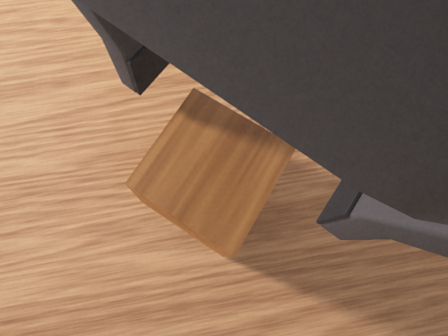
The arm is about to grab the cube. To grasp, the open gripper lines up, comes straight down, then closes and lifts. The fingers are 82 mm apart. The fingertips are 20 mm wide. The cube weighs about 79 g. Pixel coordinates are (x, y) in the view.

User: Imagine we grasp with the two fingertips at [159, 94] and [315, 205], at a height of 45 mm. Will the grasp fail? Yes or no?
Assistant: No
